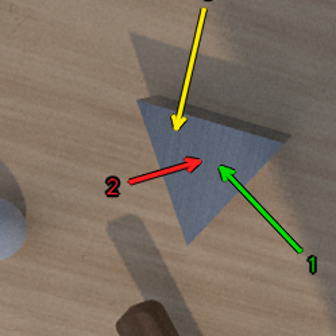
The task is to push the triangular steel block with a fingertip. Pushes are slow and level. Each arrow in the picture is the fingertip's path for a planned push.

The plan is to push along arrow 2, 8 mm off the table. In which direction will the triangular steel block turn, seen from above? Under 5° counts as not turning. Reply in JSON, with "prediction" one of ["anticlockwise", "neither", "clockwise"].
{"prediction": "neither"}
